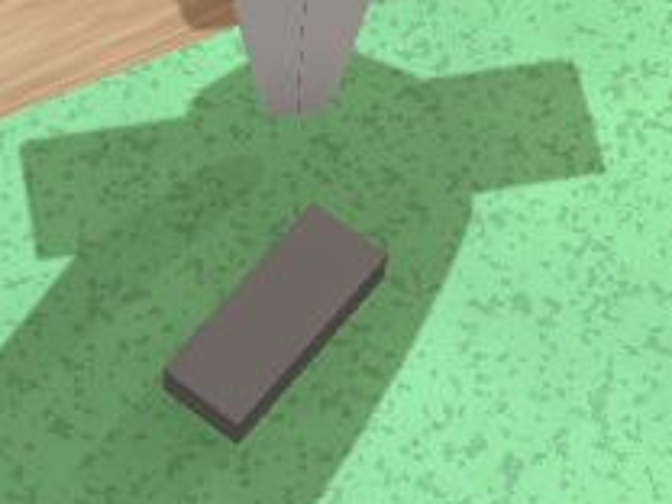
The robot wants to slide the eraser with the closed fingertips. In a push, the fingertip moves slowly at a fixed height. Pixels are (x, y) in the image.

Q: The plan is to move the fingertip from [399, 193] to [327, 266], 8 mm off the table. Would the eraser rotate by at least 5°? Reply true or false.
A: false
